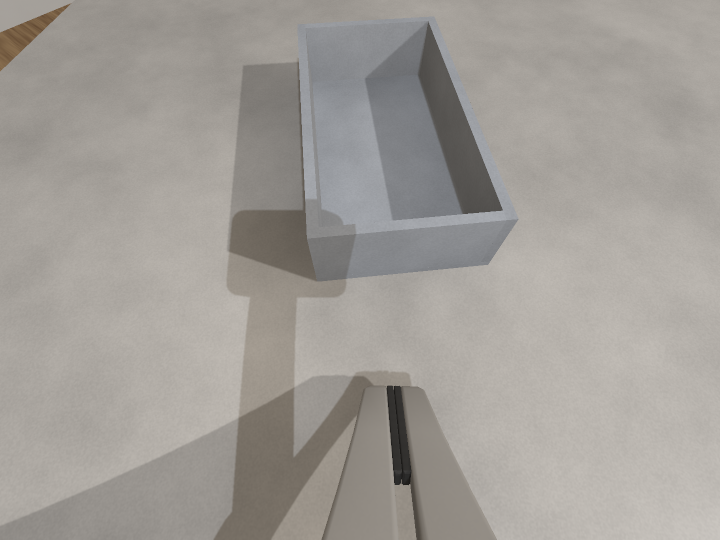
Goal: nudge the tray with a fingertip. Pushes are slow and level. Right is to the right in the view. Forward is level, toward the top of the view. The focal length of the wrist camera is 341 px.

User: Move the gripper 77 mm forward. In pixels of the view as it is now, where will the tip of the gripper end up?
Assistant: [385, 195]

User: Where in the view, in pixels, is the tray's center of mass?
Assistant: [382, 140]

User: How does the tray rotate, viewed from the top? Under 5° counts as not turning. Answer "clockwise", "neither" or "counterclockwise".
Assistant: neither

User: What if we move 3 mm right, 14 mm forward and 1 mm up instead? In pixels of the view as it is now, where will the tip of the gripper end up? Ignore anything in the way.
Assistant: [401, 344]
